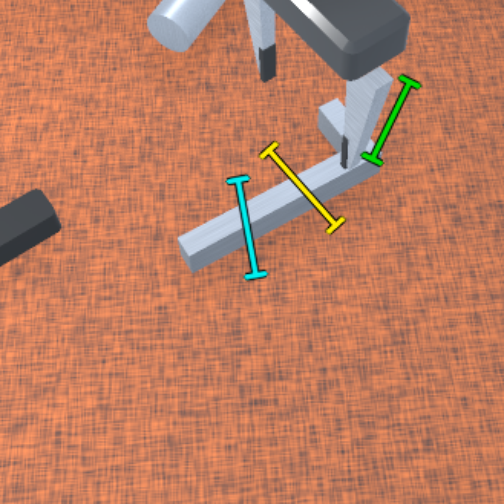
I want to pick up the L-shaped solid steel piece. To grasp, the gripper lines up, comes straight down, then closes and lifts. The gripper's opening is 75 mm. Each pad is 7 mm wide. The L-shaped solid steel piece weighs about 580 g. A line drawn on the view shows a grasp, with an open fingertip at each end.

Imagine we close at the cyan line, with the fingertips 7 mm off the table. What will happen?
It swings in the fingers, since they grip too far from its center of mass.
